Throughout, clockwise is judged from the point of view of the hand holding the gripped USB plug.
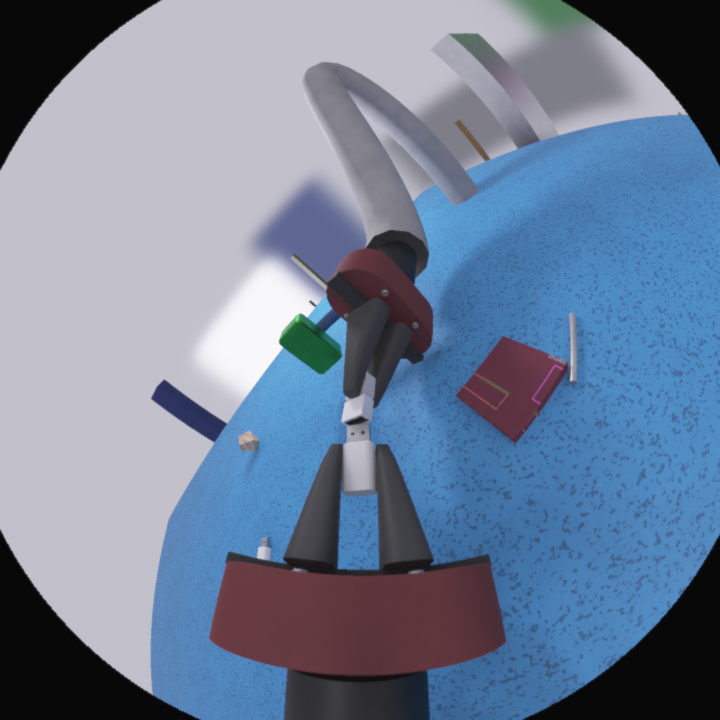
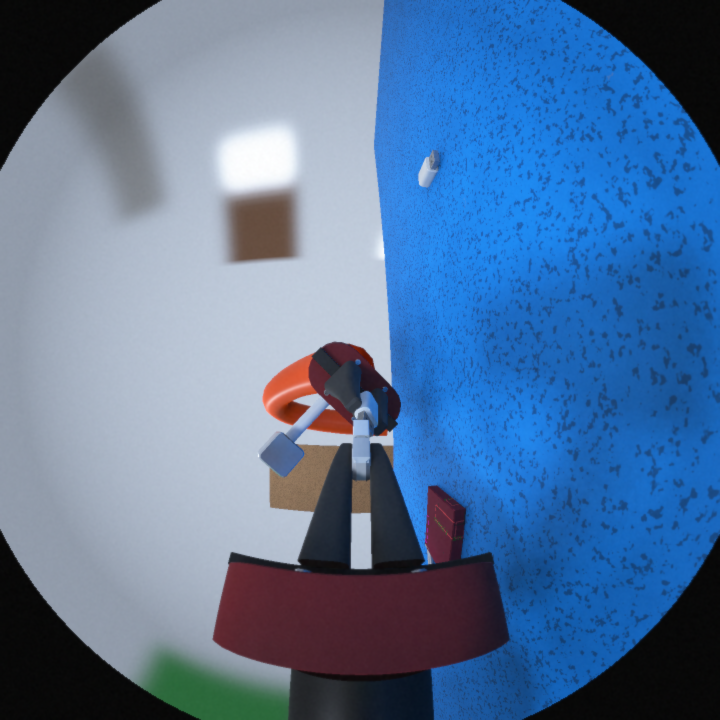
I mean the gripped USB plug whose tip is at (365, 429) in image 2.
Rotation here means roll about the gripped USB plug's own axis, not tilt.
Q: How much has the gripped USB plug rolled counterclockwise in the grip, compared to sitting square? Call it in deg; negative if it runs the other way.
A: 14
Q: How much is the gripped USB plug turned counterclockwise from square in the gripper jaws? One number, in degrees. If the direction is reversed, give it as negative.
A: 14
